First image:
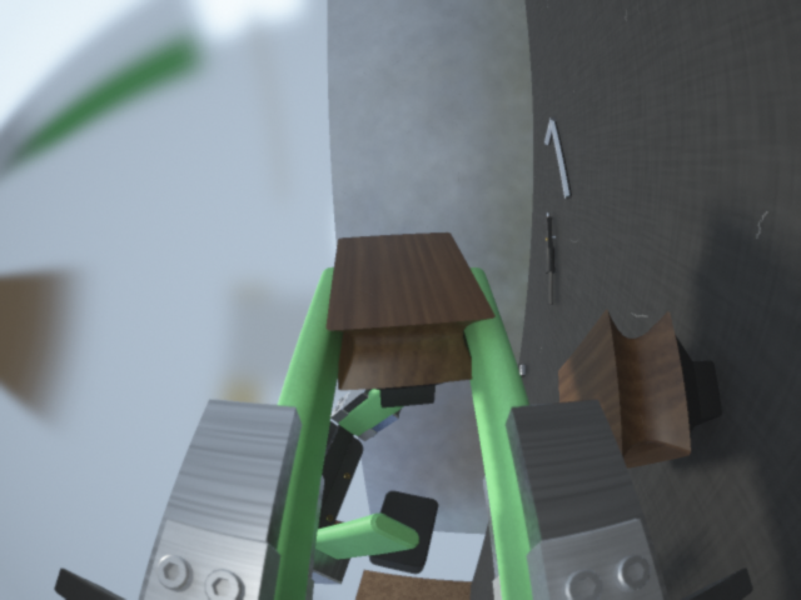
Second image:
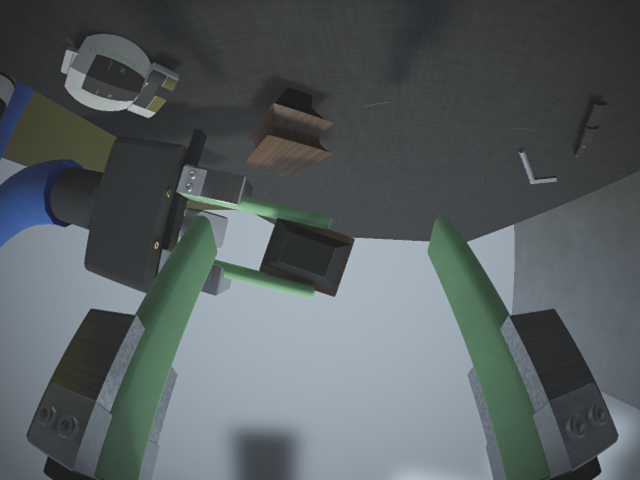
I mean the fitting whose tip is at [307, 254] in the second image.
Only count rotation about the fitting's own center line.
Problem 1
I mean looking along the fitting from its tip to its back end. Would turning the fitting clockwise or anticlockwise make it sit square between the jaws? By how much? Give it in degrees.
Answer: anticlockwise, 6°

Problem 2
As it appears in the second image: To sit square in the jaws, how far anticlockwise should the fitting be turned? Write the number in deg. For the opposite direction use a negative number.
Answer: 6

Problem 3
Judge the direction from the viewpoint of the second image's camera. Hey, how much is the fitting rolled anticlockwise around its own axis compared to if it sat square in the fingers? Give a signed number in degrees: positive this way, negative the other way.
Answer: -6
